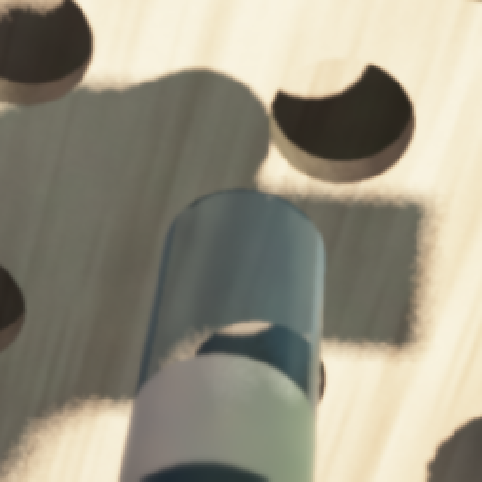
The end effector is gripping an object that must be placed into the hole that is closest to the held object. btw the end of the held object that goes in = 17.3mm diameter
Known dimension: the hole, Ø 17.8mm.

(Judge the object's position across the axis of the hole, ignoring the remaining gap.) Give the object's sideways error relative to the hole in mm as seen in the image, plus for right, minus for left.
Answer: -10 mm
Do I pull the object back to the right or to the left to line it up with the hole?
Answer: right
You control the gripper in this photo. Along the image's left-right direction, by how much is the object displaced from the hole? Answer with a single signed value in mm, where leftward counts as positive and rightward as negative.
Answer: +10 mm
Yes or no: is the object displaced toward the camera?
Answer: Yes
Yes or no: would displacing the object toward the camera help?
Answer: No
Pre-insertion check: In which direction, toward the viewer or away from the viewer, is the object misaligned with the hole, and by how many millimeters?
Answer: Toward the viewer, 1 mm
